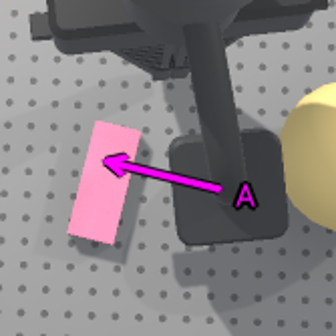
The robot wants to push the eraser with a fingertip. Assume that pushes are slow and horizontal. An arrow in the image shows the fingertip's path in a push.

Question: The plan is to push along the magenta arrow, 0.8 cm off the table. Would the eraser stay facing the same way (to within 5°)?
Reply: No.
